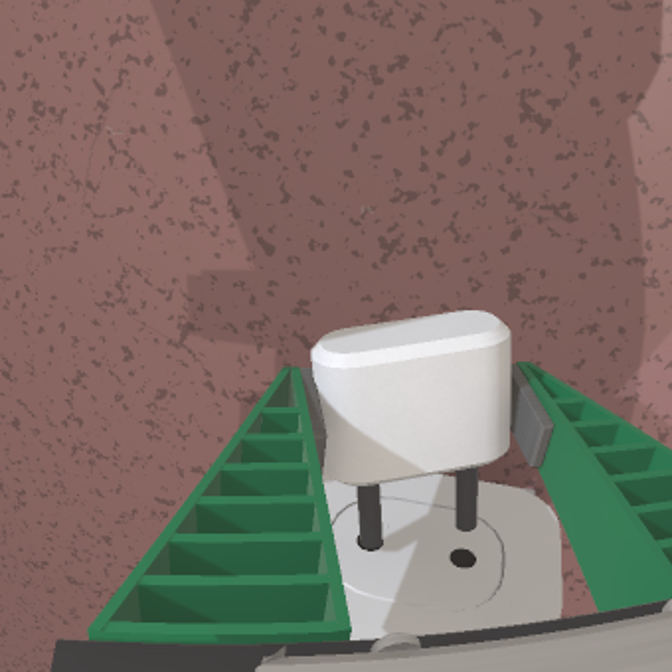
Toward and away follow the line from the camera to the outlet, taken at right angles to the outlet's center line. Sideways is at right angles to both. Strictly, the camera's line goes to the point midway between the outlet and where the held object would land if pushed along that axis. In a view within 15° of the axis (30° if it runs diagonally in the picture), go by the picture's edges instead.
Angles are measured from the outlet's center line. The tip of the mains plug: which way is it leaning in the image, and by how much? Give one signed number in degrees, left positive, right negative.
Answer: -12°

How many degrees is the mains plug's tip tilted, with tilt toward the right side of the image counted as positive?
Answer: 12°

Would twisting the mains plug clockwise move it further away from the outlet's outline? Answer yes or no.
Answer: No

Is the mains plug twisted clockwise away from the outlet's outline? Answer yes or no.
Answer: No

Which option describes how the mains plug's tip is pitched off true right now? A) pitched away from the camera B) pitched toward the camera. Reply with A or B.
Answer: B

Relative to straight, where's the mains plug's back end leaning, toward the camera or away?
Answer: It's leaning away from the camera.
